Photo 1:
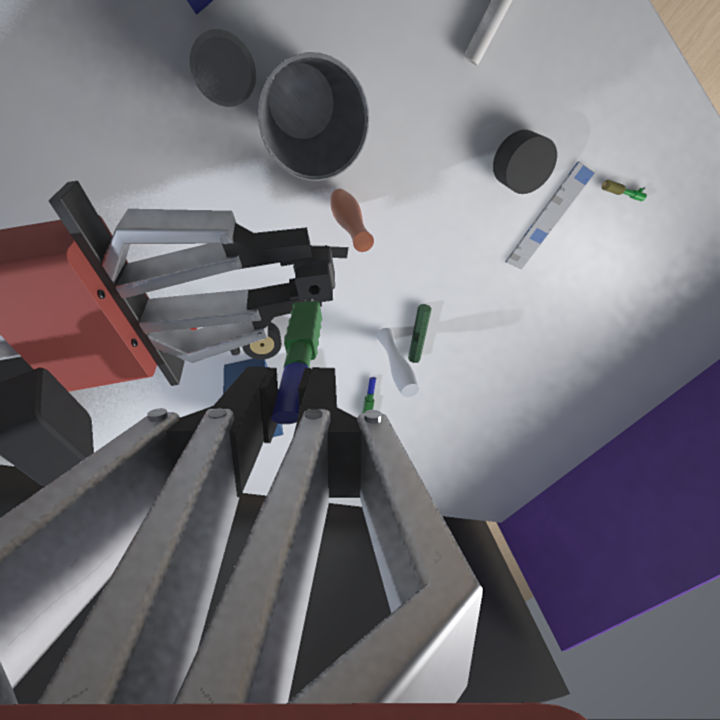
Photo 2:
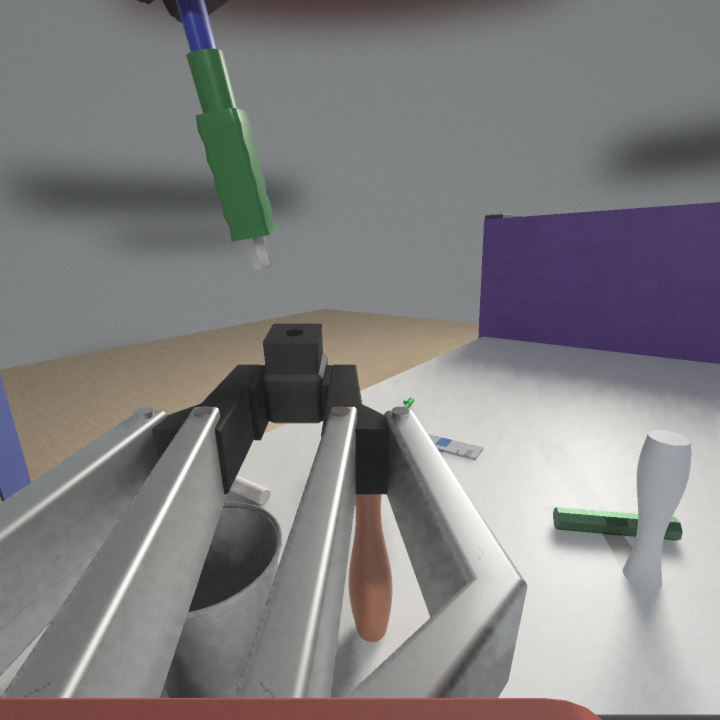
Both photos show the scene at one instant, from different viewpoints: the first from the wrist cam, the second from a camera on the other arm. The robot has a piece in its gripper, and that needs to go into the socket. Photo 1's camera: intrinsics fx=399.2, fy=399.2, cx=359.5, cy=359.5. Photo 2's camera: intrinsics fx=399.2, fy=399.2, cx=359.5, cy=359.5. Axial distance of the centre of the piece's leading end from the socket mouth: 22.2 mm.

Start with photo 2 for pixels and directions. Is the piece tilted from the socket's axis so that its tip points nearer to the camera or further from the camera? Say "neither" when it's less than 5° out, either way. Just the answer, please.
neither
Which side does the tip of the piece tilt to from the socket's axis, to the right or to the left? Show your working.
Tip at (263, 266)
50 mm back along its center line: (210, 73)
If it were straight, that would be at (243, 72)
The difference has a component of 33.5 px to the left
At about 4.07 px/mm, that's 33.5 / 4.07 = 8.2 mm
Its back end leans asin(8.2 / 50) = 9° that way, so its tip points to the right
So: Right
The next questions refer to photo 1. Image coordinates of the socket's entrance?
(314, 290)
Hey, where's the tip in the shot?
(309, 303)
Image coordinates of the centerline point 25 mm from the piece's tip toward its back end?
(304, 329)
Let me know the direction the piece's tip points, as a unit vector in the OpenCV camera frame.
[-0.01, -0.58, 0.81]
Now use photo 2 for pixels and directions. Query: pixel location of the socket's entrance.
(293, 332)
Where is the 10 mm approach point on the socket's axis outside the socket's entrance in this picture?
(291, 304)
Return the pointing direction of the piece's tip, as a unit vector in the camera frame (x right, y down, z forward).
[0.16, 0.87, 0.46]
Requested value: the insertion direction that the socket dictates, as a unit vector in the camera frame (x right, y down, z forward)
[0.00, 0.90, 0.43]
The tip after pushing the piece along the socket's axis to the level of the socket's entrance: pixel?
(270, 333)
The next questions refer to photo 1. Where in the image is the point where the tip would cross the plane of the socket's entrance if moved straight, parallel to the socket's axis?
(310, 278)
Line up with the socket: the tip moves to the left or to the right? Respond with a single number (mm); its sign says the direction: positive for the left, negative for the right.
-2.2
